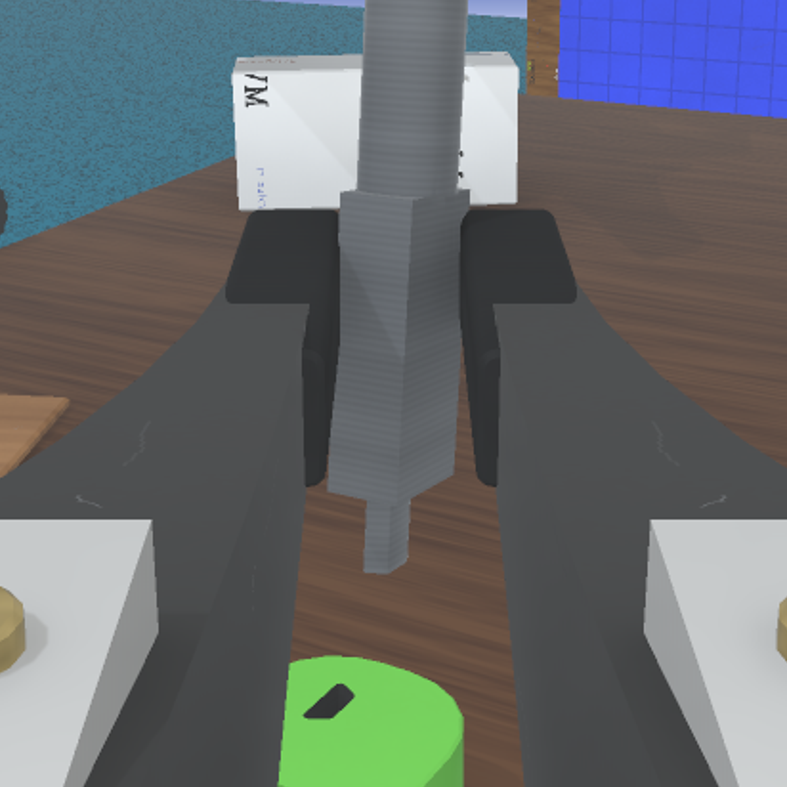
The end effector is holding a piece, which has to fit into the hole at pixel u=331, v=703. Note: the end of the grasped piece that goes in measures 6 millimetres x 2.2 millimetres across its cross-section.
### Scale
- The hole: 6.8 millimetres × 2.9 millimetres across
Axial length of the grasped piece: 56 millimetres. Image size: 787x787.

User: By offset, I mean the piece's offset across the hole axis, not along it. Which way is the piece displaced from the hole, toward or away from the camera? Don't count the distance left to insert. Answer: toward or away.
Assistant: toward
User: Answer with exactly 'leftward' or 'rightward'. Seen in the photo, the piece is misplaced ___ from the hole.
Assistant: rightward
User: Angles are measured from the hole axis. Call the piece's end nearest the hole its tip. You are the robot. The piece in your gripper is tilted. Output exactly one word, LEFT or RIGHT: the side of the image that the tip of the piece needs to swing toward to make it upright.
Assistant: RIGHT
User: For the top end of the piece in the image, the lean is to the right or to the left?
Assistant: right
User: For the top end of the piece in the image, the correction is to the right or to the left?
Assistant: left
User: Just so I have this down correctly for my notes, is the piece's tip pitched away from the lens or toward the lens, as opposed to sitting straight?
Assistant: Toward
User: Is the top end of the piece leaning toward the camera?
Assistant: No
